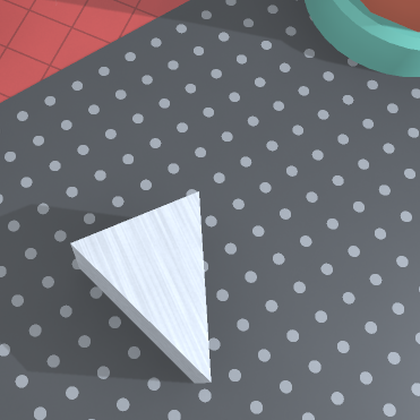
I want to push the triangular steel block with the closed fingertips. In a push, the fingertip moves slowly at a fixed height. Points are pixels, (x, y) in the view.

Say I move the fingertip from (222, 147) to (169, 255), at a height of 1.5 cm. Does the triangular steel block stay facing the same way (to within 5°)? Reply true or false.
true

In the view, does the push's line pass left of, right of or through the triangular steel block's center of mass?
Through it

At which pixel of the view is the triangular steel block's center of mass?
(155, 280)
